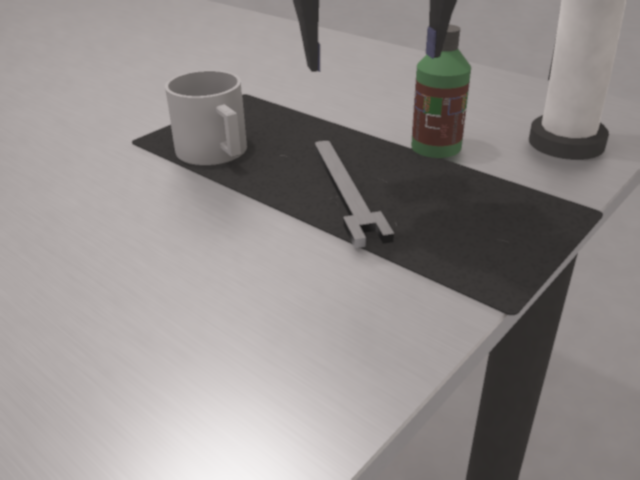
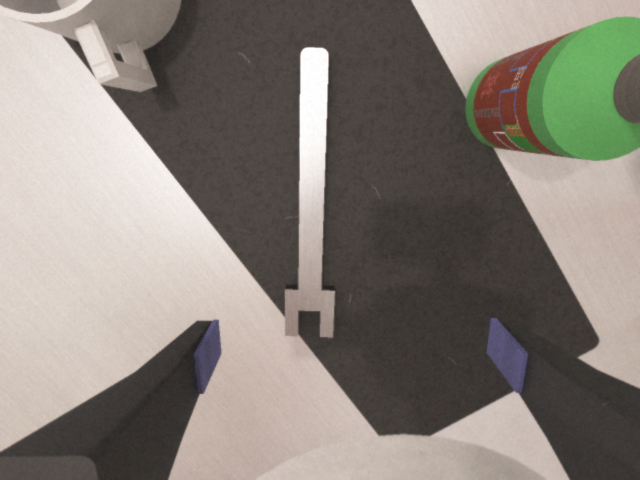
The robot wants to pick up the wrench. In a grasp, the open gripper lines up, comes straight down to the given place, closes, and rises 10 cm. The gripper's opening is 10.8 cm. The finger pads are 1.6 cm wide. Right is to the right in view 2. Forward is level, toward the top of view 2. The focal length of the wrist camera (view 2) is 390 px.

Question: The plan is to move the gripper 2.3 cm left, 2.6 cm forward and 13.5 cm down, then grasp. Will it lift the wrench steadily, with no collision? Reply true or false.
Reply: false

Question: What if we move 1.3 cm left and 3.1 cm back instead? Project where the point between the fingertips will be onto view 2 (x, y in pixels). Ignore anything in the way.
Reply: [321, 400]

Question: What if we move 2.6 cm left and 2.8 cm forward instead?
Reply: [287, 269]

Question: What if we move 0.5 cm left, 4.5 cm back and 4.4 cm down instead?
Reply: [335, 367]

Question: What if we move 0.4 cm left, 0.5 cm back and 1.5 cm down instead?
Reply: [341, 328]
